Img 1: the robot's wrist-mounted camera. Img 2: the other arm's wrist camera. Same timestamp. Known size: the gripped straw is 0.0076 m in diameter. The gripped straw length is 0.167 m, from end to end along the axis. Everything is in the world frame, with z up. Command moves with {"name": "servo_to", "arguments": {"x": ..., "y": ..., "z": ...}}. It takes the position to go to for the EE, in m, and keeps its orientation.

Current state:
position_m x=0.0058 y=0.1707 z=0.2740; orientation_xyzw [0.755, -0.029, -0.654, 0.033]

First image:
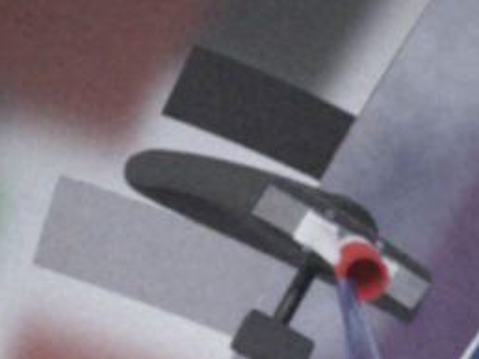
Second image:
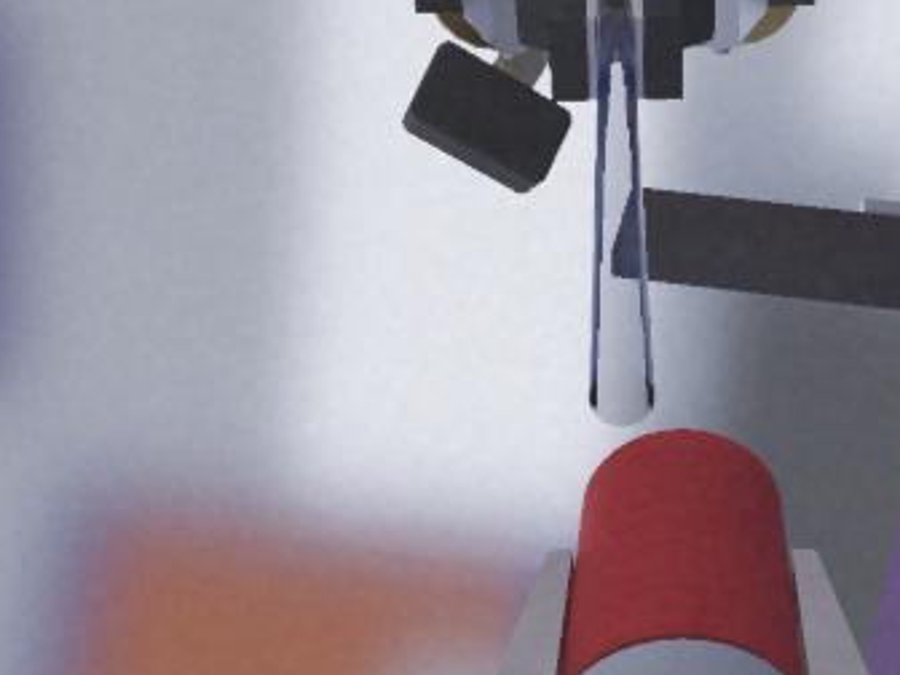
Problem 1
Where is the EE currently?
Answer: x=0.0058 y=0.1707 z=0.2740
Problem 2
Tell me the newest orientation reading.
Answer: [0.755, -0.029, -0.654, 0.033]
